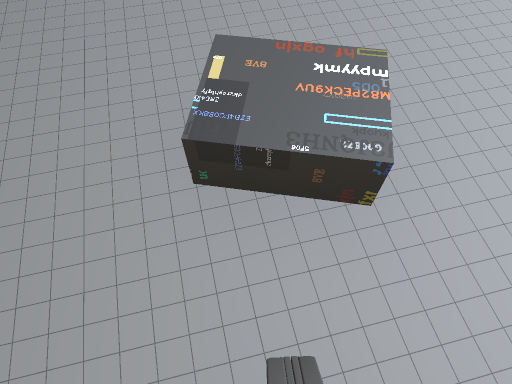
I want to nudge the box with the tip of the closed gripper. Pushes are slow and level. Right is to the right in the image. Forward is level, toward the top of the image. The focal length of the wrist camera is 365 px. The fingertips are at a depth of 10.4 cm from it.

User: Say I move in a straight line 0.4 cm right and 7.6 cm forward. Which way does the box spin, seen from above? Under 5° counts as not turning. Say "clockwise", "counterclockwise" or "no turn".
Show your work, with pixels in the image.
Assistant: The push goes from [290, 363] to [291, 150].
In the image, it goes mostly up.
The center of mass is at [290, 116].
The push's line passes through the center of mass.
Pushing up, through the center of mass, slides it with almost no turn.
Answer: no turn
